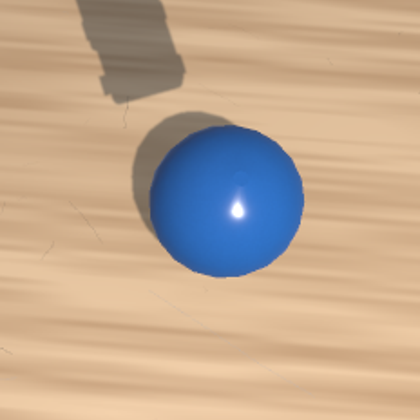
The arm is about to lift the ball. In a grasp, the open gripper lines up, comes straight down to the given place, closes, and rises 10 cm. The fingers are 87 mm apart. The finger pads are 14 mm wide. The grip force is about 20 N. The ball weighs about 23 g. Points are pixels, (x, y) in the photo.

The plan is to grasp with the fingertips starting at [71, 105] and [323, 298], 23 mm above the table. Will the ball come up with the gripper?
Yes.
